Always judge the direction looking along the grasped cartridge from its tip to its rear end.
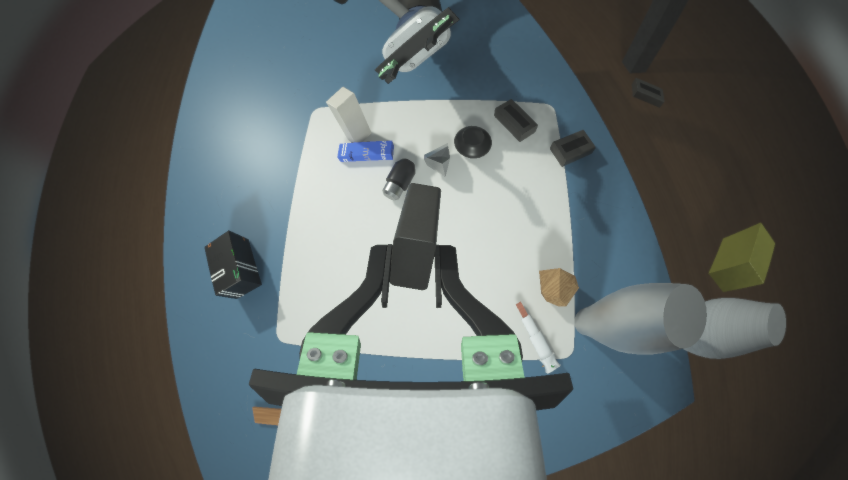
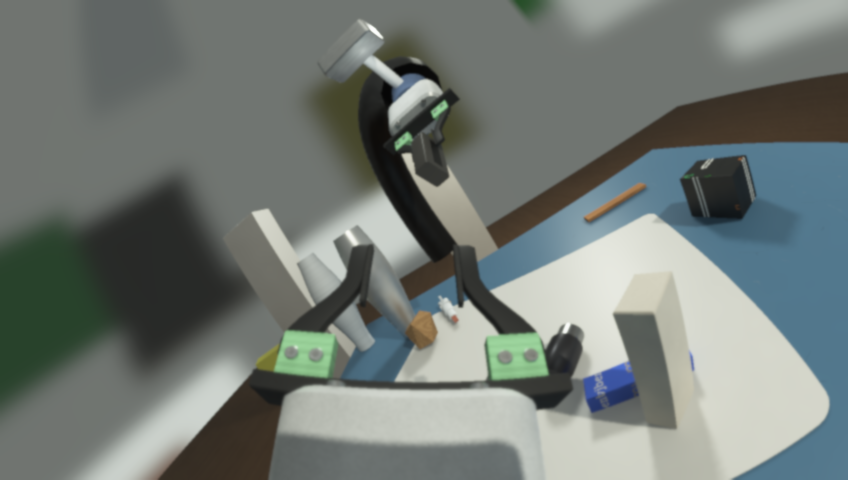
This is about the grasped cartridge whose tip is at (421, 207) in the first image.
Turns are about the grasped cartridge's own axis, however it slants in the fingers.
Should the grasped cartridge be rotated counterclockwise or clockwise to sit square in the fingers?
clockwise
